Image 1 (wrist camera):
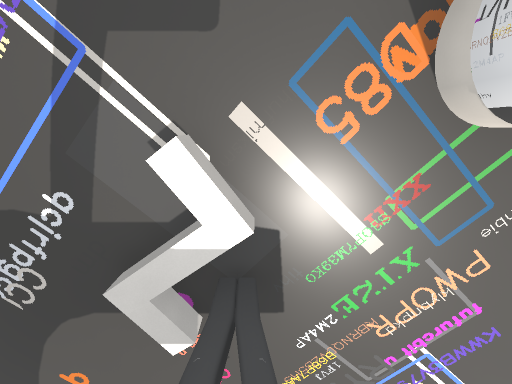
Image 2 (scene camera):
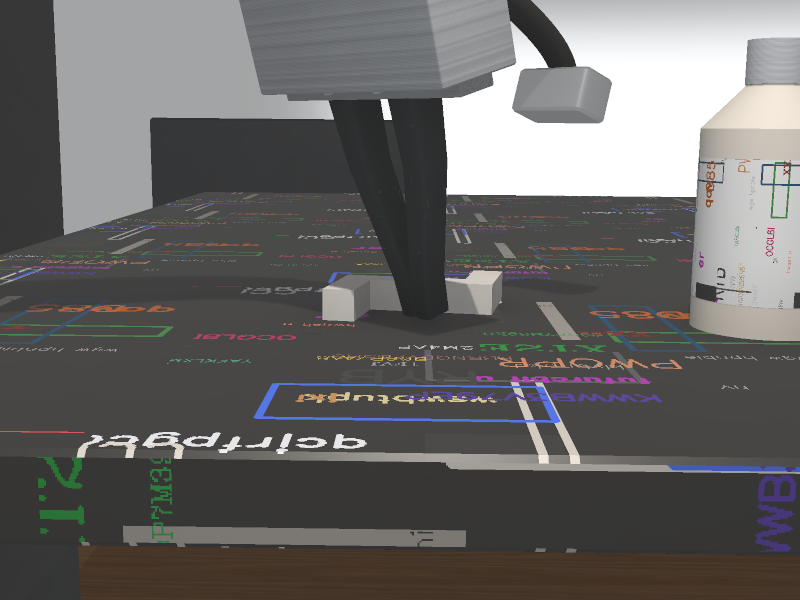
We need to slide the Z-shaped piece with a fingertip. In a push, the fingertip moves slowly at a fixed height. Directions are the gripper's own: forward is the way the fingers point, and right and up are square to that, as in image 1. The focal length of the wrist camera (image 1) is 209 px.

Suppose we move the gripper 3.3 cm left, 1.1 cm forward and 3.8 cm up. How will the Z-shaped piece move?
It slides, and turns counterclockwise by about 25° (seen from above).
